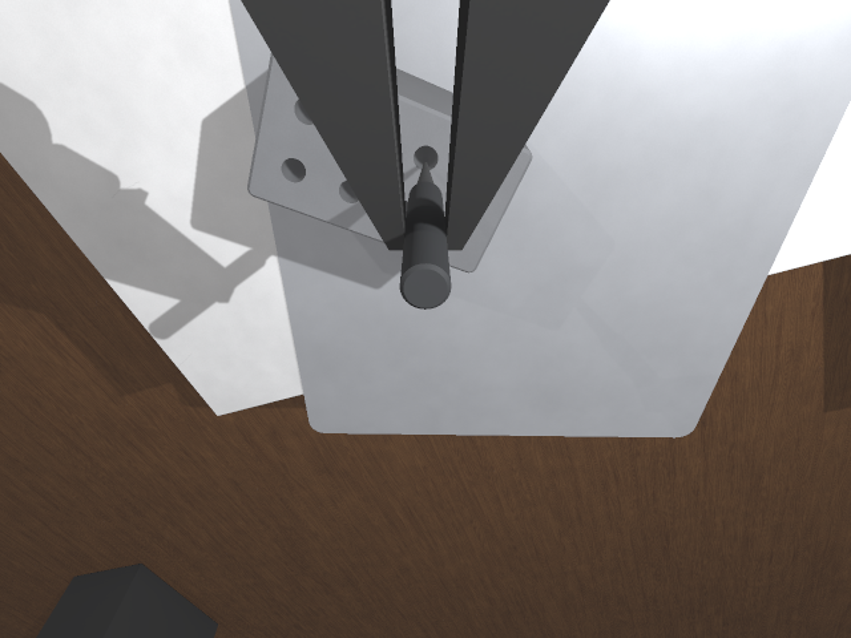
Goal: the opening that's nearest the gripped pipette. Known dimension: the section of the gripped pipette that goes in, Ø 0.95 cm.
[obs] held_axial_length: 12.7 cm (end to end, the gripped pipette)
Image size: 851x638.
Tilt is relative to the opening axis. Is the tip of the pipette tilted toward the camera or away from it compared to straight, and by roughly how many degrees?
Away from the camera, 3°
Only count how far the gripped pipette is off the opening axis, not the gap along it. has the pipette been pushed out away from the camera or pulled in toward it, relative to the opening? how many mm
pushed out away from the camera, 1.5 mm
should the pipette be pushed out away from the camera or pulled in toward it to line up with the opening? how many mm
pulled in toward the camera, 1.5 mm
